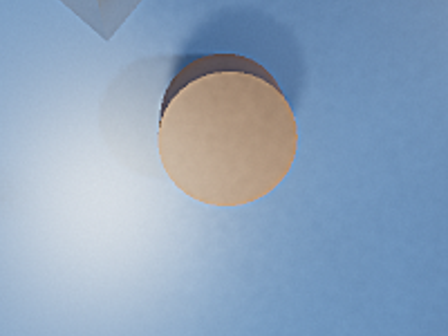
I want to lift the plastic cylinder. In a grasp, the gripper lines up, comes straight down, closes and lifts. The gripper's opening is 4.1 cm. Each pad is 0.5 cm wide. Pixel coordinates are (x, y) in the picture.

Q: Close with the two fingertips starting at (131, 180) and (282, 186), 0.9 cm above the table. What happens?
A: A finger catches its edge, and pushes it aside.
